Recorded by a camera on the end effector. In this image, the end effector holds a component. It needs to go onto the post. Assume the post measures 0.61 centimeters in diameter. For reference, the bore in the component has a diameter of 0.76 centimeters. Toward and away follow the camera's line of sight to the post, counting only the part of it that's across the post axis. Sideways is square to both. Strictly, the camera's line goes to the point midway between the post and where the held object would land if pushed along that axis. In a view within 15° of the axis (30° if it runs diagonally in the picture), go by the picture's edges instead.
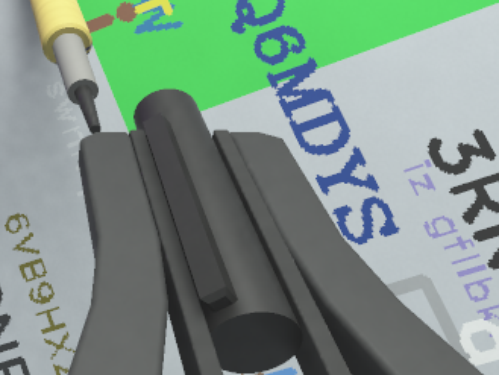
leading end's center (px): (165, 113)
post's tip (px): (95, 129)
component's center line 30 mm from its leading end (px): (235, 298)
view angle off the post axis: 42.5 deg
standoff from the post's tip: 3 mm
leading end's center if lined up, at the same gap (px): (99, 141)
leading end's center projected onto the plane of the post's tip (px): (159, 102)

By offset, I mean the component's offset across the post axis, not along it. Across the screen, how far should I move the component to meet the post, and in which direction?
11 mm to the left

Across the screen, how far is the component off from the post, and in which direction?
11 mm to the right

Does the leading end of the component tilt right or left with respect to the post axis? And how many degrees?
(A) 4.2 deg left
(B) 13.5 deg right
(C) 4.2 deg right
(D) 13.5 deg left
C

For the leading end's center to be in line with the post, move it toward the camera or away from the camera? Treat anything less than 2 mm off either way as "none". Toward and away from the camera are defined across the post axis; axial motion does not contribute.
none
